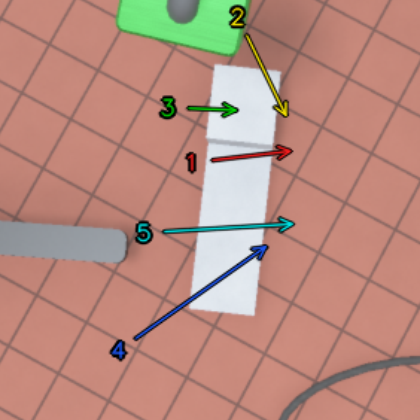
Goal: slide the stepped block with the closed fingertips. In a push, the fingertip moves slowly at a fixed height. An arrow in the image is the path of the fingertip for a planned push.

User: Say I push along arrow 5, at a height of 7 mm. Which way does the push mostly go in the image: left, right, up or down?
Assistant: right

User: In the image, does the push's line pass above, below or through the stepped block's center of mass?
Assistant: Below it

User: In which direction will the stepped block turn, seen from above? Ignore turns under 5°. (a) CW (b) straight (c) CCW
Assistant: c
